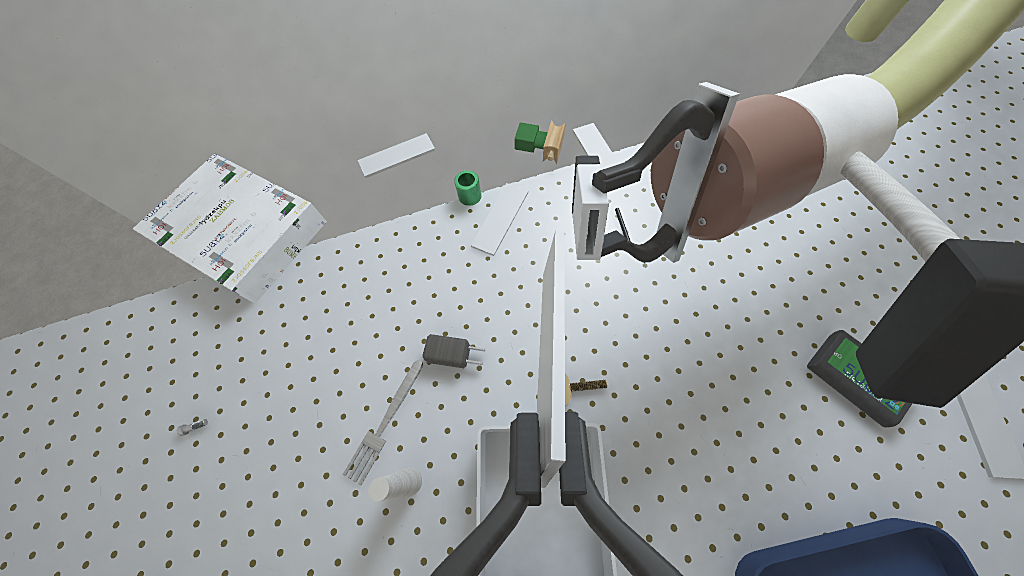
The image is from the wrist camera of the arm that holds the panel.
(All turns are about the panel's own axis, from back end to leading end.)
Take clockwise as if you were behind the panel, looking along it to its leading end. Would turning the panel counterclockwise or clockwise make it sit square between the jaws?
Counterclockwise
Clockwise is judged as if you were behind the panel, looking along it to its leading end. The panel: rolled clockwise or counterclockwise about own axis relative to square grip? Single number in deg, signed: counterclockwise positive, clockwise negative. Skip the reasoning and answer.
-12
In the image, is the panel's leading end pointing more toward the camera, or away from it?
Away
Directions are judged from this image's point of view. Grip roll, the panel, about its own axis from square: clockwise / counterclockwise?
Clockwise
